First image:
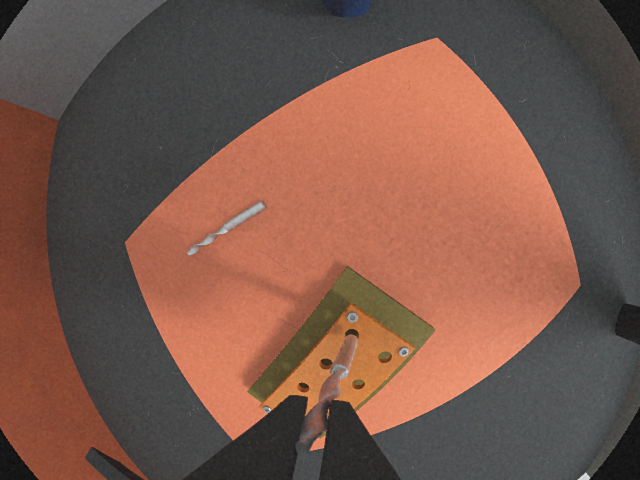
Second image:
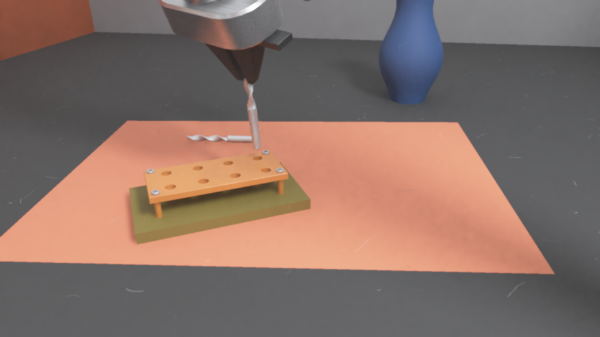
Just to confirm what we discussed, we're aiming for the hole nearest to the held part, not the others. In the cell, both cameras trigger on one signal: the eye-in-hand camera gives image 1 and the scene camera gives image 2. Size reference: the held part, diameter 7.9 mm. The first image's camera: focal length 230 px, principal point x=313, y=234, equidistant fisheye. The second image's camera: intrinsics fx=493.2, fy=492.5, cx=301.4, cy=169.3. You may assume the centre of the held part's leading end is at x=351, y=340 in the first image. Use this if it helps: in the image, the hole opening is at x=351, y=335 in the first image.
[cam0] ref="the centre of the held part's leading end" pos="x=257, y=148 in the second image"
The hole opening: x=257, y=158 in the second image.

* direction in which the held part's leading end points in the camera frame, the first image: [0.29, 0.05, 0.95]
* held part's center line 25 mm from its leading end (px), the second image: x=253, y=121
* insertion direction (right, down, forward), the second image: [0.02, 0.90, 0.44]
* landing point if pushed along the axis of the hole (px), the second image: x=258, y=157
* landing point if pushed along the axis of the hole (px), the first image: x=351, y=334
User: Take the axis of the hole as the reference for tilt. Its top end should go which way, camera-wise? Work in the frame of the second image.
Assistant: Toward the camera.
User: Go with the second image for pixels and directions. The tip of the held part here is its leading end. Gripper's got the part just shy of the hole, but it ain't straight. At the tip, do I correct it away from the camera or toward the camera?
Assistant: Away
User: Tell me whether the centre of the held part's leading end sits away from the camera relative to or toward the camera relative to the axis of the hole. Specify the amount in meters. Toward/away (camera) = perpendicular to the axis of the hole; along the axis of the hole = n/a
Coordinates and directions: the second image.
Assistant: away, 0.0007 m
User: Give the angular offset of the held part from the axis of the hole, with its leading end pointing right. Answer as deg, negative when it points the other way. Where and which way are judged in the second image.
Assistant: 4
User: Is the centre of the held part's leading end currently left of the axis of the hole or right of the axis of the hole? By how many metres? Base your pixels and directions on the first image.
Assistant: 0.0000 m
